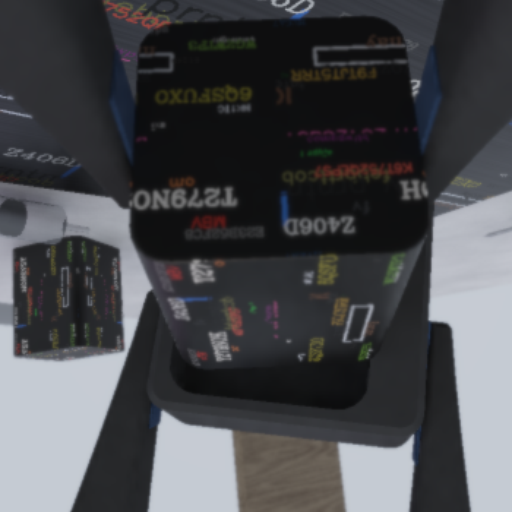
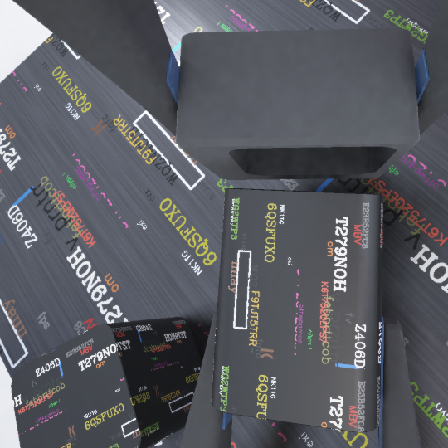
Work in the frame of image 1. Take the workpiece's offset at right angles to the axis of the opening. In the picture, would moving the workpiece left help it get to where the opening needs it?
Yes
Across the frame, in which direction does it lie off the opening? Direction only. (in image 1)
right
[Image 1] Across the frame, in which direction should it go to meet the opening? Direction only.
left
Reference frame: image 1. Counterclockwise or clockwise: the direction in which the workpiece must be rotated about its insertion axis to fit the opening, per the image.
clockwise
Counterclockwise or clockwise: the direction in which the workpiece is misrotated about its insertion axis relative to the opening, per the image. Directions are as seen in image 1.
counterclockwise
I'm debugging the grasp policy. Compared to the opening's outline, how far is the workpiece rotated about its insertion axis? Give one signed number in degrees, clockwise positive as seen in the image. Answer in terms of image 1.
-9°
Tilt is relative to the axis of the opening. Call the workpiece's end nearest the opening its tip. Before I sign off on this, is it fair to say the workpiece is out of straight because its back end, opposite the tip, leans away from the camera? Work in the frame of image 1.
Yes
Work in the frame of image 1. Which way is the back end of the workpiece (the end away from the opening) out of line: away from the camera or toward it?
Away from the camera
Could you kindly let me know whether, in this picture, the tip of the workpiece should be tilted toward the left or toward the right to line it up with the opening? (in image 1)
The tip should be tilted toward the right.
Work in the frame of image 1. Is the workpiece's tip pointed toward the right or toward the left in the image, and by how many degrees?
Toward the left, 5°
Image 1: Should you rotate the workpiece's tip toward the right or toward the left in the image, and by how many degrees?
Toward the right, 5°
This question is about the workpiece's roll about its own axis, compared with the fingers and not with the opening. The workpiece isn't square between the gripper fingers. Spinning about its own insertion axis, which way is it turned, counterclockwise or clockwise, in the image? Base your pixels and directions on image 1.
counterclockwise
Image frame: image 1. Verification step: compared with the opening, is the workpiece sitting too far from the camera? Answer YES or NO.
YES
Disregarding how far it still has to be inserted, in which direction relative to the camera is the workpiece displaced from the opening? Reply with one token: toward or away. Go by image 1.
away
